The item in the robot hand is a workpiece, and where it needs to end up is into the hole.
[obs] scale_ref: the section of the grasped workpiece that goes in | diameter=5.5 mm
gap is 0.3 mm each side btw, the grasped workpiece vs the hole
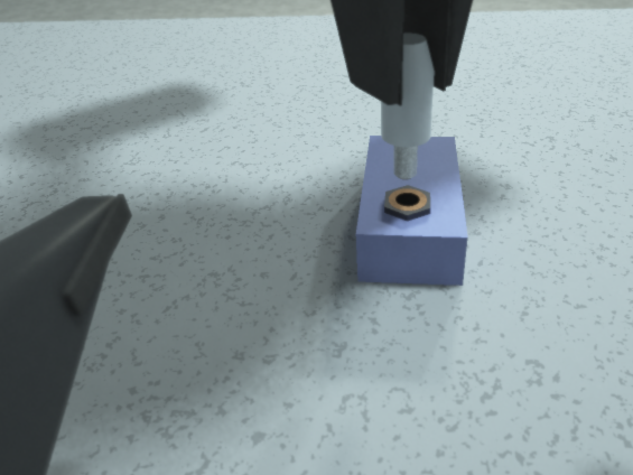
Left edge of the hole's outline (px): (395, 199)
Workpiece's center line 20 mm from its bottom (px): (406, 98)
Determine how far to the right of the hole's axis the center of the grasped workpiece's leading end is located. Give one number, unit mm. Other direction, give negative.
-0.7
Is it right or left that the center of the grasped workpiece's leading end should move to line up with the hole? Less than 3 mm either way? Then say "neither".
neither
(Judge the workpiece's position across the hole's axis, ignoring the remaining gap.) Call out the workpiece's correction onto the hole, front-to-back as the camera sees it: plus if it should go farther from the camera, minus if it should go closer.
+2.5 mm
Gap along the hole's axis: 8.8 mm
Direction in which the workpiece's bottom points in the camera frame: [0.03, 0.84, 0.54]
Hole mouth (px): (407, 199)
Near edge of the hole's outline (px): (407, 206)
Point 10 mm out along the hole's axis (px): (408, 165)
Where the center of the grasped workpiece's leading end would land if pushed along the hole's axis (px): (404, 205)
